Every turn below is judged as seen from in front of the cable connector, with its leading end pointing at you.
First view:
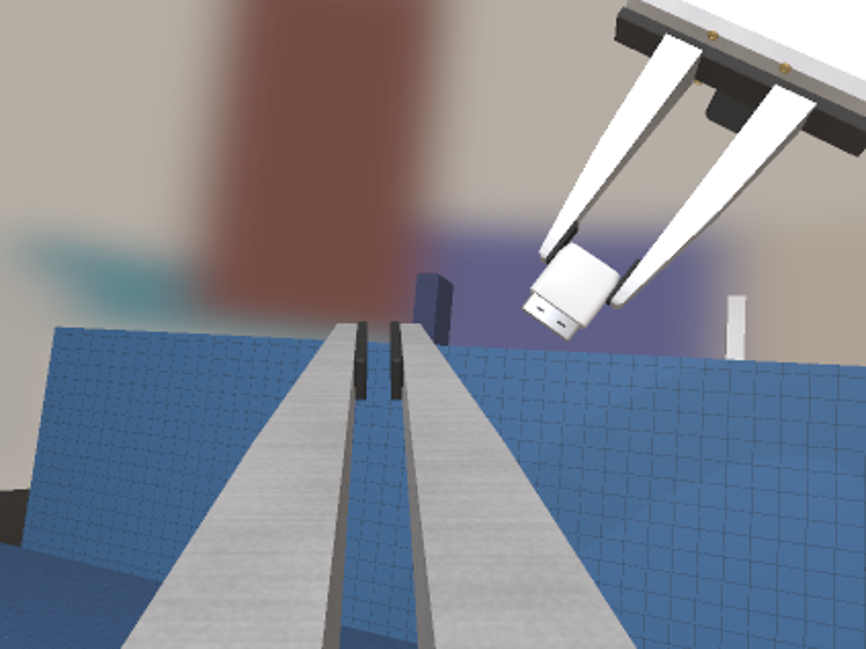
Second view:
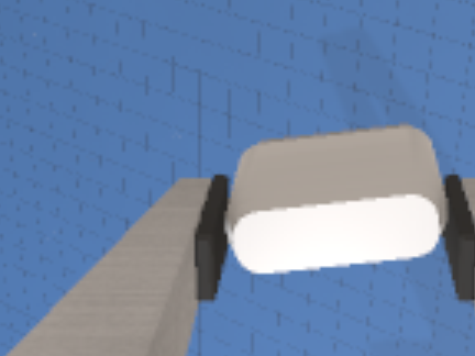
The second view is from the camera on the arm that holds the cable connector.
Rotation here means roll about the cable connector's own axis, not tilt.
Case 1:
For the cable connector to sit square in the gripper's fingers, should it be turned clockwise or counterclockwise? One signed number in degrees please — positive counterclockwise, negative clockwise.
7
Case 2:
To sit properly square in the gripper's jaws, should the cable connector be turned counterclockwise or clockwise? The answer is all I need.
Counterclockwise
